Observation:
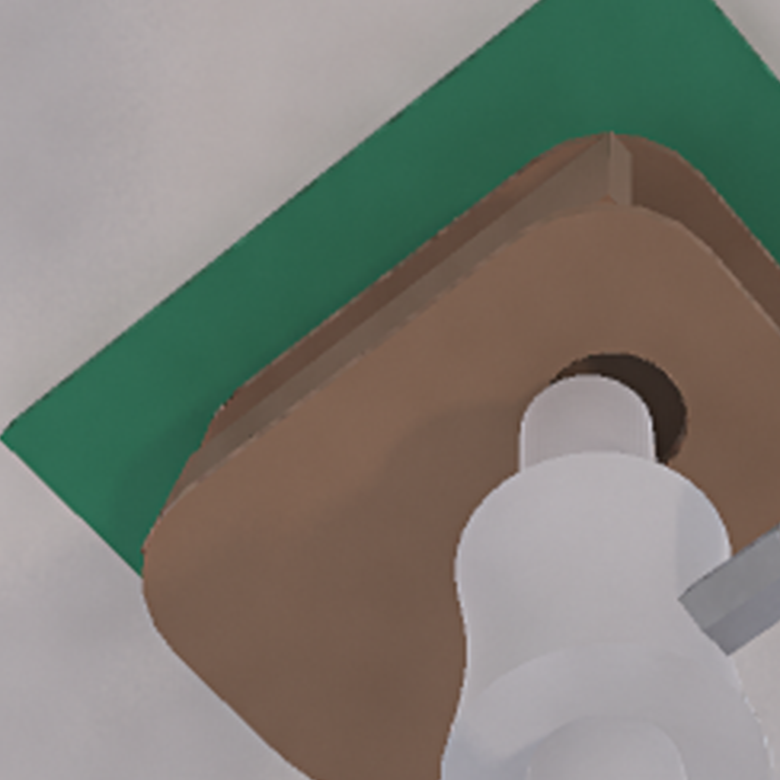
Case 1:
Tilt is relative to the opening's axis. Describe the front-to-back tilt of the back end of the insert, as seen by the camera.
Leaning away from the camera
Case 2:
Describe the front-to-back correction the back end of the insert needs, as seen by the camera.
Leaning toward the camera
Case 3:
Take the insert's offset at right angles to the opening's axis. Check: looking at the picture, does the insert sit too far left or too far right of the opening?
Too far left
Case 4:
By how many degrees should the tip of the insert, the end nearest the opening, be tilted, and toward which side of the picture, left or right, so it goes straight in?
3.8° to the right
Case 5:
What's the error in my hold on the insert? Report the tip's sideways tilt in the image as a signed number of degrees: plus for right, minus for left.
-3.8°
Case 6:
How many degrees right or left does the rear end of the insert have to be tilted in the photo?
3.8° left.
